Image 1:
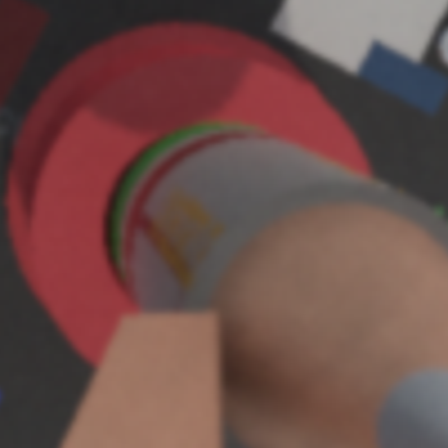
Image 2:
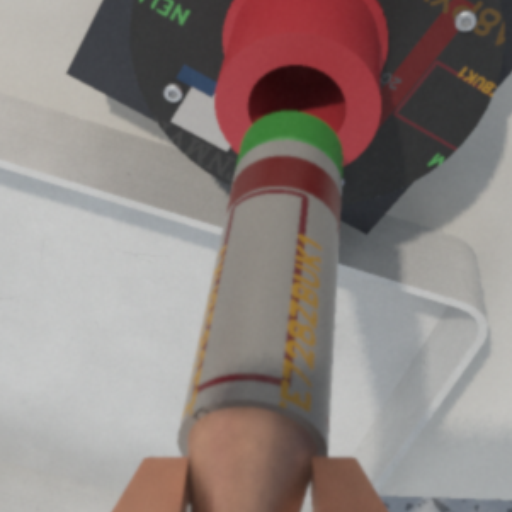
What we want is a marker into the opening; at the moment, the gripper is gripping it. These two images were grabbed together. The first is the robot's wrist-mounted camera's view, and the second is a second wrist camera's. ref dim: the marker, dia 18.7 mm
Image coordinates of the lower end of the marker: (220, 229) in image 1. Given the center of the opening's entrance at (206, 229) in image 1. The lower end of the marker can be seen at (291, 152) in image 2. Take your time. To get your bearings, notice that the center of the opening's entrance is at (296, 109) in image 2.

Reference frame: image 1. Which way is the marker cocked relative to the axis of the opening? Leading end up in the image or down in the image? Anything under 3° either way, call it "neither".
neither
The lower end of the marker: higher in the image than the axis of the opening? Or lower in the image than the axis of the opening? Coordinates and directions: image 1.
higher
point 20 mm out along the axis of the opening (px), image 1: (229, 258)
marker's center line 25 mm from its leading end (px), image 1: (256, 263)
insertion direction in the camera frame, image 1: [-0.08, 0.02, 1.00]
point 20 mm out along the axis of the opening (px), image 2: (289, 167)
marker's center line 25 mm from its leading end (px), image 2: (280, 240)
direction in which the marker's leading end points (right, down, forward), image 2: [0.11, -0.61, 0.78]
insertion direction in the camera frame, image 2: [0.11, -0.60, 0.79]
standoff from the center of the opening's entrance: 13 mm
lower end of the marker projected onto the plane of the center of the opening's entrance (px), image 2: (296, 115)
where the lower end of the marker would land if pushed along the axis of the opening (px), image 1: (206, 213)
